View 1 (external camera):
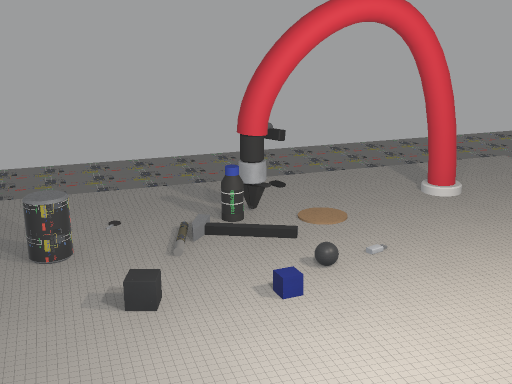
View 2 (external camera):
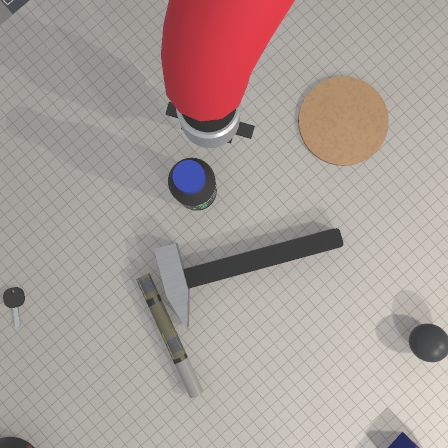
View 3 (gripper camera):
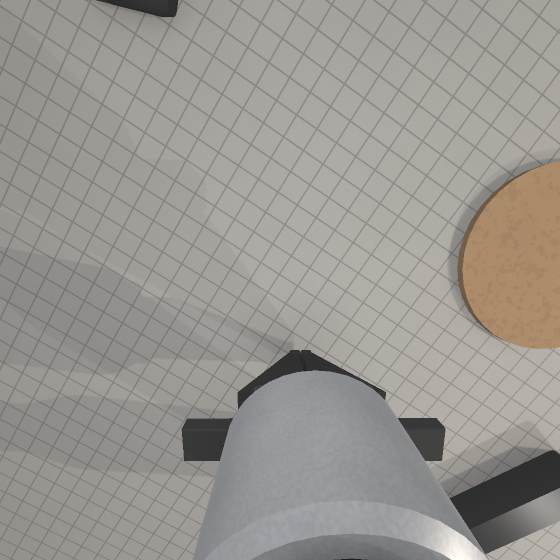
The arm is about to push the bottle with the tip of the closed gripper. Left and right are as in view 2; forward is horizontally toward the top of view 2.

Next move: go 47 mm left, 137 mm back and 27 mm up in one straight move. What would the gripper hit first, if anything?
The bottle
